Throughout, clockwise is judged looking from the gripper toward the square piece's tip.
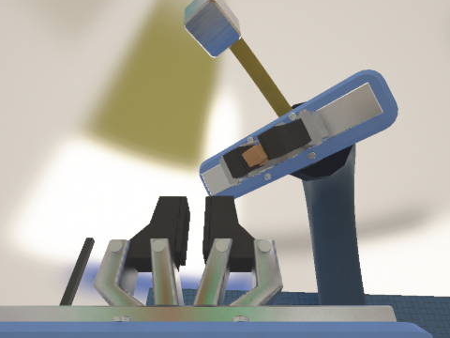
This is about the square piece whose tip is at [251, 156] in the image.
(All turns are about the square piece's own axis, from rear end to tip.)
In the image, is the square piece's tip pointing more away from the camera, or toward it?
toward

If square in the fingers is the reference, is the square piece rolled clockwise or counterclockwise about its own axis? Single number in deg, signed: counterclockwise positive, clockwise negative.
-6.8
